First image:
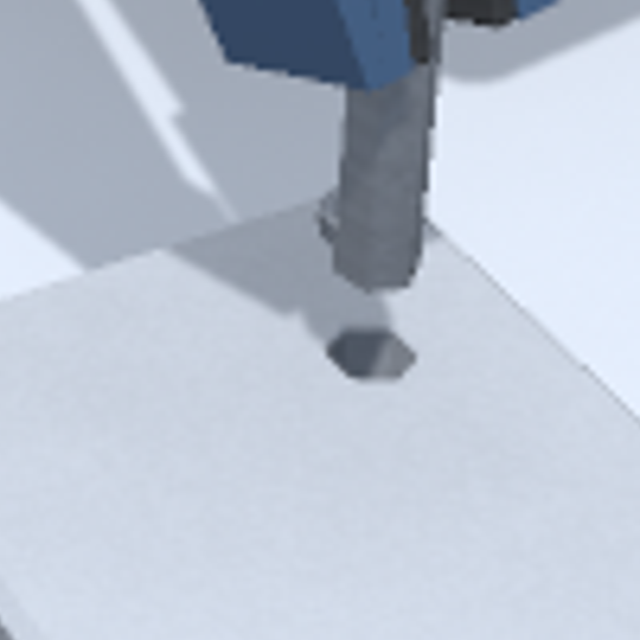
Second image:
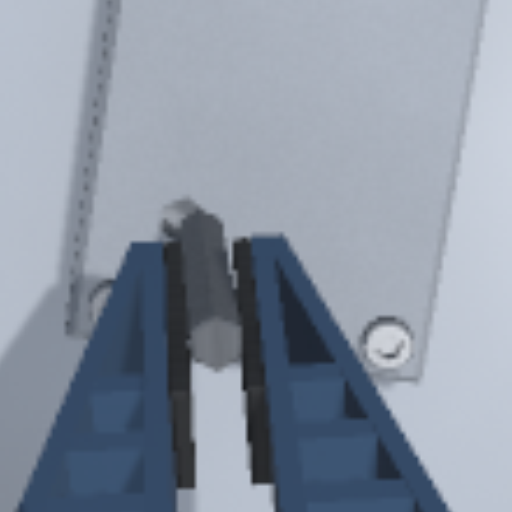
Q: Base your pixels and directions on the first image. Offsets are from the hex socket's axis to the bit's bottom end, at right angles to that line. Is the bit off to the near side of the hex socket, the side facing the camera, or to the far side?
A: near
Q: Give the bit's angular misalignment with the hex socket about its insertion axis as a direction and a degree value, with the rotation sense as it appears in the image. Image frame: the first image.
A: anticlockwise 12 deg
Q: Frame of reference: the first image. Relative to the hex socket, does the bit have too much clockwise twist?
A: No.
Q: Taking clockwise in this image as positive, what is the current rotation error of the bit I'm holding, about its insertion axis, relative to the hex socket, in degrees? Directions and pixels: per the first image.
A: -12°
